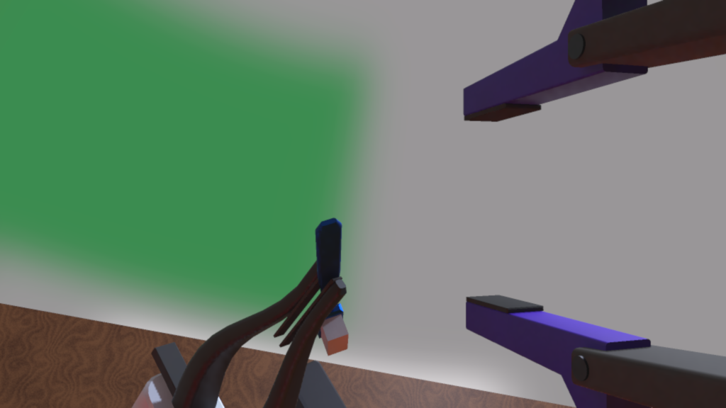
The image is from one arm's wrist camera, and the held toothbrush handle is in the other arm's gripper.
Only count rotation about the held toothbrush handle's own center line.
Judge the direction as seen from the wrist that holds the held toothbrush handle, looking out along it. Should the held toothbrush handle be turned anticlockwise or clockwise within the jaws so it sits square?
Clockwise
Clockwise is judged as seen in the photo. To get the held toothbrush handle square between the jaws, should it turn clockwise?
No
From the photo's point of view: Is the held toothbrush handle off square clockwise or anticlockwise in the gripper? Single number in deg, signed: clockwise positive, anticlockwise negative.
+11.9
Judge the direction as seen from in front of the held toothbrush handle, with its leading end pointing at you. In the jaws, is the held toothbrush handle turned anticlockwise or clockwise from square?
Clockwise
